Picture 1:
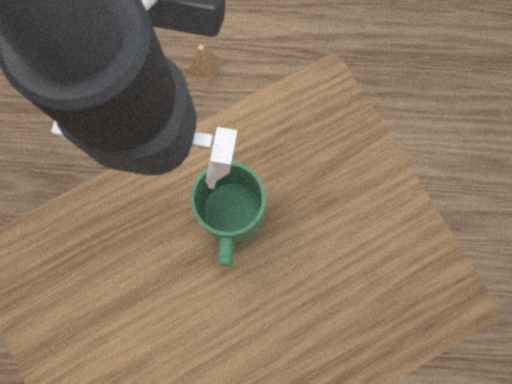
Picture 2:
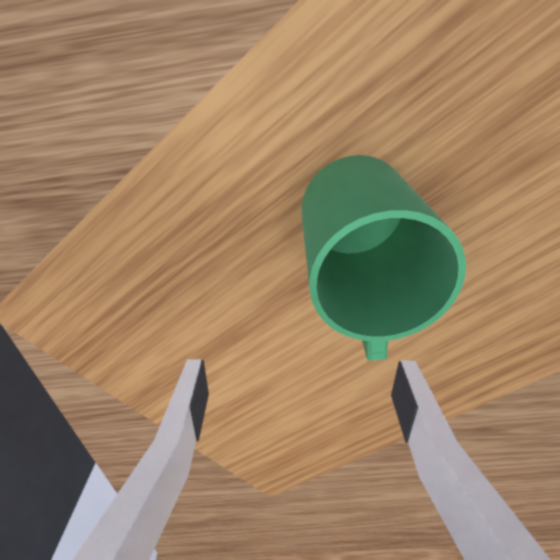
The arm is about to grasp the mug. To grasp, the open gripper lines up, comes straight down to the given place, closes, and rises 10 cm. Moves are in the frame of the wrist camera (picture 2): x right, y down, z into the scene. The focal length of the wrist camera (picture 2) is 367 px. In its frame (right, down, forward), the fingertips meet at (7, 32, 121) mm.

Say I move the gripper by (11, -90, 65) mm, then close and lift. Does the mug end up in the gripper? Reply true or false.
false

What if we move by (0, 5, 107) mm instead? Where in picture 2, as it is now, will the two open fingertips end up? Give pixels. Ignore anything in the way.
(240, 340) and (340, 341)

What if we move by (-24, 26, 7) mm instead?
(141, 447) and (319, 448)
